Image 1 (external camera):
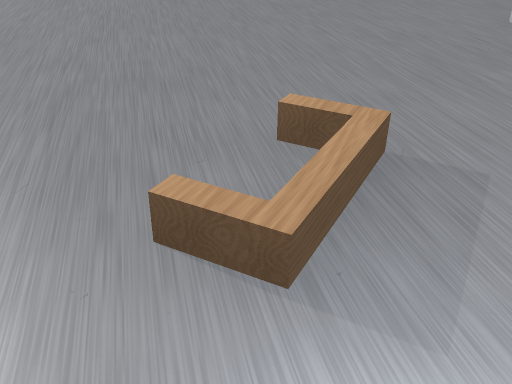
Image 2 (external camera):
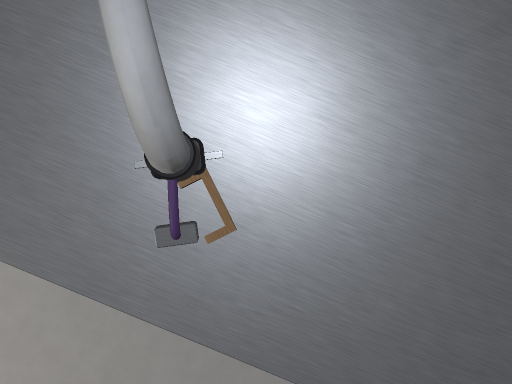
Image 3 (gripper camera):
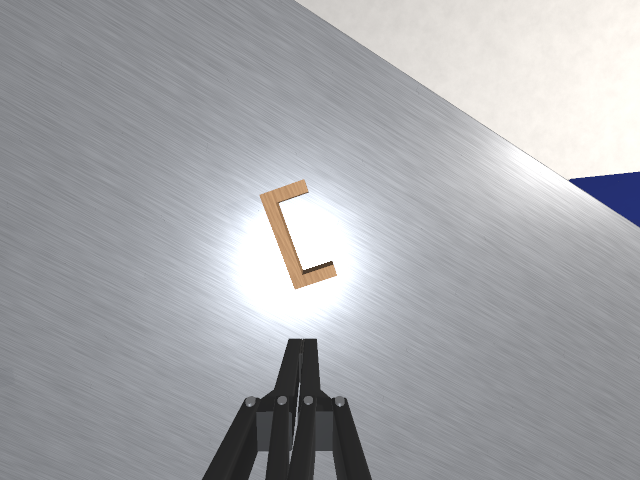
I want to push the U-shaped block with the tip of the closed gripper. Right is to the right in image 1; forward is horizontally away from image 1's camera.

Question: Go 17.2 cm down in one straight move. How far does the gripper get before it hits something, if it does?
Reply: About 14.8 cm
